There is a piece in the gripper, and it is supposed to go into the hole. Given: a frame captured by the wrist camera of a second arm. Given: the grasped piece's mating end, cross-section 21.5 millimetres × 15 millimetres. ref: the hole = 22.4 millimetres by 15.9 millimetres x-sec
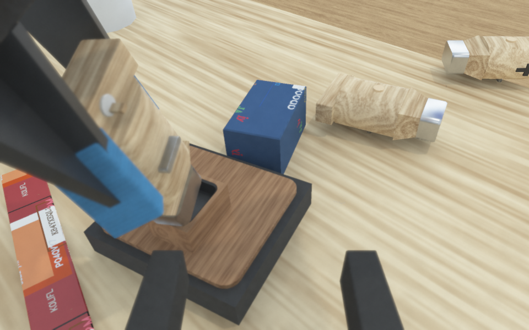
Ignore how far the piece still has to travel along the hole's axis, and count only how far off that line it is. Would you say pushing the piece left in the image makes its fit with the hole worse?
Yes
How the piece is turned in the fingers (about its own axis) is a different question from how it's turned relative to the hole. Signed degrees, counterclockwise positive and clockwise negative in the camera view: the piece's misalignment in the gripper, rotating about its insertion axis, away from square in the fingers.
-29°
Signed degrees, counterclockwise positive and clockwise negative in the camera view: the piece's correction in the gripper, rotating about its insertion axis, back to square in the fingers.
29°
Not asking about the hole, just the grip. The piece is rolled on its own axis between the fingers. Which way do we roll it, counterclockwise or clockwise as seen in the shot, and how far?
Counterclockwise, 29°
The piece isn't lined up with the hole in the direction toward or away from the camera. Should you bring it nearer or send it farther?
Farther
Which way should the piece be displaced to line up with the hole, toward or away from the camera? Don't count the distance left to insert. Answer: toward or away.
away
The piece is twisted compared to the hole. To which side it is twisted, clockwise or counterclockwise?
Counterclockwise
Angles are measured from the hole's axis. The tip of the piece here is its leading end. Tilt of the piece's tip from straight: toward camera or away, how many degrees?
Away, 13°
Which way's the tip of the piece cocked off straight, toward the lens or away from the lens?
Away
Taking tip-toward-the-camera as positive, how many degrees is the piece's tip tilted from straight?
-13 degrees
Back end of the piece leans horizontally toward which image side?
Left
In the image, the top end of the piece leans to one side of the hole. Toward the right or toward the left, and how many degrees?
Toward the left, 15°
